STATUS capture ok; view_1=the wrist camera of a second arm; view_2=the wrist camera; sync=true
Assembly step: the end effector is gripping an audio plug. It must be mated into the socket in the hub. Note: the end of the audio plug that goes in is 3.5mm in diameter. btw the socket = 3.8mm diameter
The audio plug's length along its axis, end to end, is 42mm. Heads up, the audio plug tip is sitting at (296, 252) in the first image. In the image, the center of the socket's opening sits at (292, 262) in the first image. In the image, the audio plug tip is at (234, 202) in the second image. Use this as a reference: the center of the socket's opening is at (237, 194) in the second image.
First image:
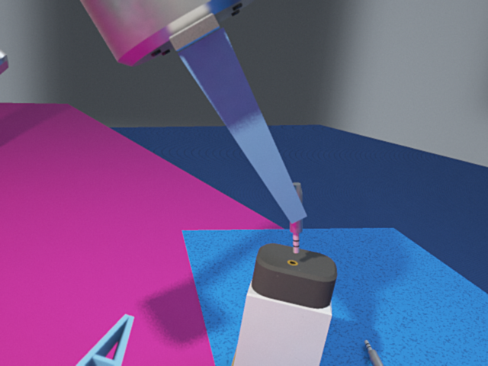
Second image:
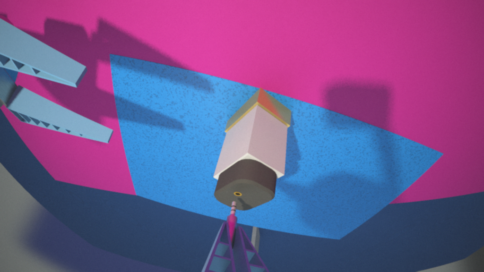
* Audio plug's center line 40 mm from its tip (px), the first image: (296, 187)
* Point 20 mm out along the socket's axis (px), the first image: (299, 231)
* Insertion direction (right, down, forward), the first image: [-0.16, 0.95, 0.28]
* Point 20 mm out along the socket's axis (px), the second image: (232, 218)
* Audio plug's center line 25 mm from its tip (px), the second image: (230, 231)
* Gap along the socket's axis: 7.2 mm
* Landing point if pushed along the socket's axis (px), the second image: (236, 193)
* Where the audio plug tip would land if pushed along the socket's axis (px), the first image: (293, 263)
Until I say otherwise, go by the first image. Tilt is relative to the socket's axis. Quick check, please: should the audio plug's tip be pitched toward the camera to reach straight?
Yes
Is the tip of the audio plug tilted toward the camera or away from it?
away
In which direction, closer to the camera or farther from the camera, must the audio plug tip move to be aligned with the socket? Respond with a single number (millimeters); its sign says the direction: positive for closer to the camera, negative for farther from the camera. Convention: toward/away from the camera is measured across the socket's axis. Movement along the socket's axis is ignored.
-0.7
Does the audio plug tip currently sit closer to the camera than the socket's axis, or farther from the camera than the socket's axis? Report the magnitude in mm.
Closer, 0.7 mm
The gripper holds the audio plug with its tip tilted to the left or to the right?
The tip is tilted to the right.
